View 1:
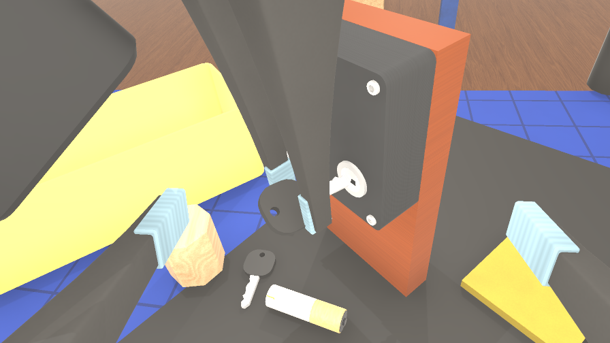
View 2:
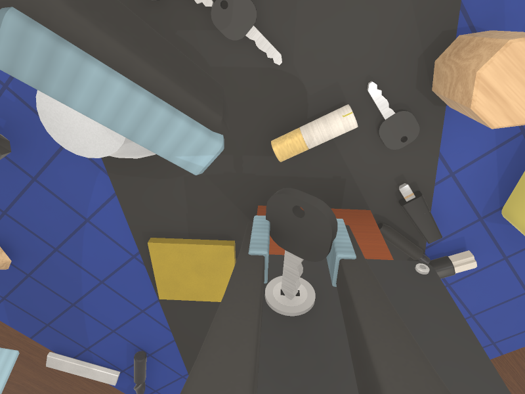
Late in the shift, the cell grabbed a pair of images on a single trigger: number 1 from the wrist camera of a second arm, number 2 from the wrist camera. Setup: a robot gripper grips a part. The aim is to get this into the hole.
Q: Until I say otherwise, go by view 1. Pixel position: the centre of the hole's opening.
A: (350, 180)
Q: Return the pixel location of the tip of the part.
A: (349, 177)
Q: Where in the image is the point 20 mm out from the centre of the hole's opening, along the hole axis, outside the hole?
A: (316, 201)
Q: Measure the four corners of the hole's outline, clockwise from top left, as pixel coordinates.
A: (345, 173), (355, 181), (355, 186), (345, 178)
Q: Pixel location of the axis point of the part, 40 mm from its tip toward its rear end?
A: (275, 212)
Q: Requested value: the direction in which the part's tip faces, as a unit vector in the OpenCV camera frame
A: [0.80, -0.35, 0.48]
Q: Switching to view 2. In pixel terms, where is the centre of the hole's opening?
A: (290, 292)
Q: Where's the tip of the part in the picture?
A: (290, 296)
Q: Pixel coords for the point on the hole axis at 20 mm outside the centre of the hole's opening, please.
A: (293, 249)
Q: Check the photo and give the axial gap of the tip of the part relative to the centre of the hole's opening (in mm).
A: 0.4 mm
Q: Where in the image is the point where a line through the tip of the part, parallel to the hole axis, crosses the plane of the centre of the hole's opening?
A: (290, 296)
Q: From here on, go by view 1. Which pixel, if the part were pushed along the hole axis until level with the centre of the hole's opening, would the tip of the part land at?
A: (350, 176)
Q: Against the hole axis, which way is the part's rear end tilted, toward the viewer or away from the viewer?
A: Toward
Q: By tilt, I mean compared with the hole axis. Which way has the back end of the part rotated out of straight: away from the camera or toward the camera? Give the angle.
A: Toward the camera, 6°
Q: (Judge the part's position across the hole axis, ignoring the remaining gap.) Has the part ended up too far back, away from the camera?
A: No
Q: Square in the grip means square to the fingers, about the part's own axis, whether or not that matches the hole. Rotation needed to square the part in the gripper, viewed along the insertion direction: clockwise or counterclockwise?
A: Counterclockwise
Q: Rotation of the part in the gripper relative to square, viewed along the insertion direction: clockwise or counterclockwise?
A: Clockwise
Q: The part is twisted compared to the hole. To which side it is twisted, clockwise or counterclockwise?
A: Clockwise
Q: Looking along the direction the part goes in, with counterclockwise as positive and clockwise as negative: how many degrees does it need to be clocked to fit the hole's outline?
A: 32°
